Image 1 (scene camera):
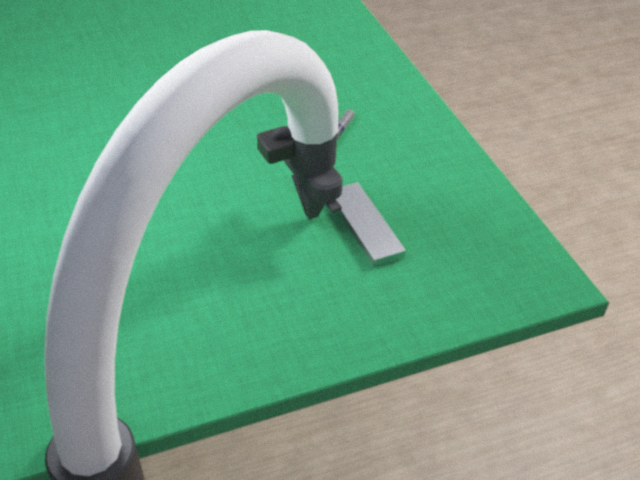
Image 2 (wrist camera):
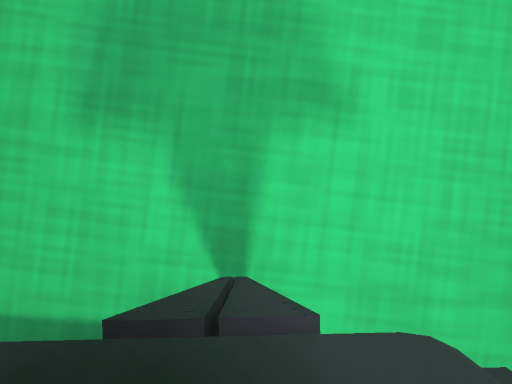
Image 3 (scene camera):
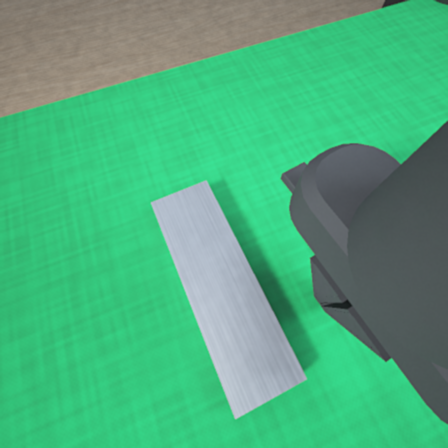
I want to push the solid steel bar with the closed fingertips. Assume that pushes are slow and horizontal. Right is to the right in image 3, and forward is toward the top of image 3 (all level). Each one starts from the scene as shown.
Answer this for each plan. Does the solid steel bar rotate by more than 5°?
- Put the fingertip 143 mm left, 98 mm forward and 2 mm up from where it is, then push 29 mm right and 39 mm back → No
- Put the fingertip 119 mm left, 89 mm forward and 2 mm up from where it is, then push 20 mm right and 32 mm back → No
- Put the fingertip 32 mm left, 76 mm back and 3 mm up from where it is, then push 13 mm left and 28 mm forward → No
